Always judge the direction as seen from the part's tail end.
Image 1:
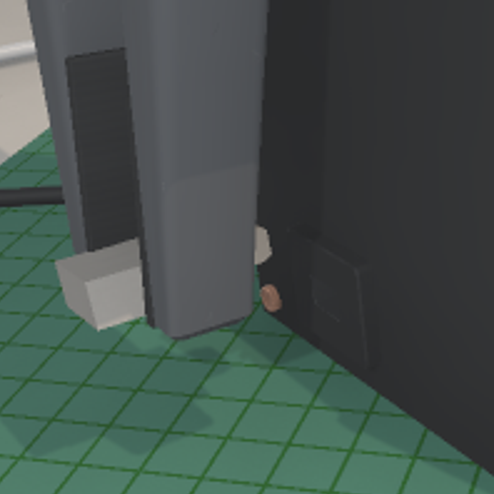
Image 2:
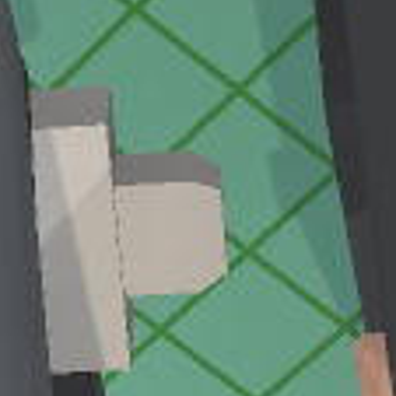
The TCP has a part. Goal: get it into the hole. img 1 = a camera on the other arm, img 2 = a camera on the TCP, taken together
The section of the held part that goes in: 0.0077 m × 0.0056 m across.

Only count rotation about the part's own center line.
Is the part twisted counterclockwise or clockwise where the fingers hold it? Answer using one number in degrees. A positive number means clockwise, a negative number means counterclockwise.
-14

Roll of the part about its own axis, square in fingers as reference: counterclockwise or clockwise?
Counterclockwise
